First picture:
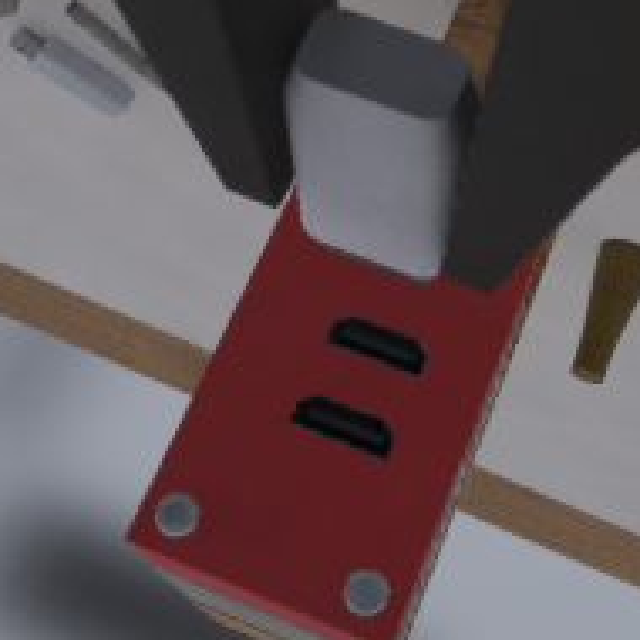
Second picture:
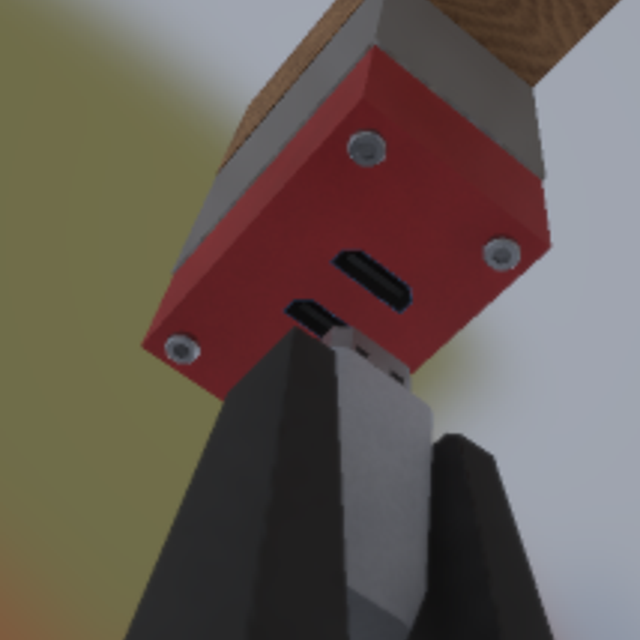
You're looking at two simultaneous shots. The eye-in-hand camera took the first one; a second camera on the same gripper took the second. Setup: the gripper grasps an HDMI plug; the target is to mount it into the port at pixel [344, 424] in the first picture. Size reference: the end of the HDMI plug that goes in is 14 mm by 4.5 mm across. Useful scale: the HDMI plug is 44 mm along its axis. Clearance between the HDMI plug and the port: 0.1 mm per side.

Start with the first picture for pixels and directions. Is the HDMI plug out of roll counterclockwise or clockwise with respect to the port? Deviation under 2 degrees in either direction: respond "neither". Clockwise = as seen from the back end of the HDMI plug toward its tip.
neither
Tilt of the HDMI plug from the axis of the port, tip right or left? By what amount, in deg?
0.0 degrees
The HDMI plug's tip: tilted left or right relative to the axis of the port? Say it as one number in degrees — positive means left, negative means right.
0.0
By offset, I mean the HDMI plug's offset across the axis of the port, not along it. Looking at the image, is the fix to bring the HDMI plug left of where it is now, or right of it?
The fix is to bring it left.
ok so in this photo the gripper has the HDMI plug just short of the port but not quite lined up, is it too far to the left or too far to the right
too far to the right
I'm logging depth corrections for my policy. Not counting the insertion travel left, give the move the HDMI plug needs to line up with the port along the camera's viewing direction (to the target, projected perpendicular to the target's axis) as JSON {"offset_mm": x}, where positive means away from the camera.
{"offset_mm": -15}
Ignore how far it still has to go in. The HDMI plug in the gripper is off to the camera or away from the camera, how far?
Away from the camera, 15 mm.
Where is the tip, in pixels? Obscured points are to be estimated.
(381, 253)
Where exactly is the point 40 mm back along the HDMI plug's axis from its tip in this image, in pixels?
(382, 88)
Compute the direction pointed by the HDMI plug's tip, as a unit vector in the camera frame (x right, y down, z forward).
[-0.02, 0.40, 0.92]
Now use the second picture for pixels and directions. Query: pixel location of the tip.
(371, 355)
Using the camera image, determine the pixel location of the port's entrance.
(327, 326)
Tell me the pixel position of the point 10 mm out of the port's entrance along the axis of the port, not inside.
(319, 362)
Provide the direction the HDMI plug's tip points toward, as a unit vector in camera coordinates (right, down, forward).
[0.09, -0.50, 0.86]
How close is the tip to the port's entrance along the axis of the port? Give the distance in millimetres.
25 mm
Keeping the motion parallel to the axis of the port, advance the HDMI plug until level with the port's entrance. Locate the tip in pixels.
(384, 262)
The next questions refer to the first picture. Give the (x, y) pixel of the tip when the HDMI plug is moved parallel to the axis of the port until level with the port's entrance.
(381, 321)
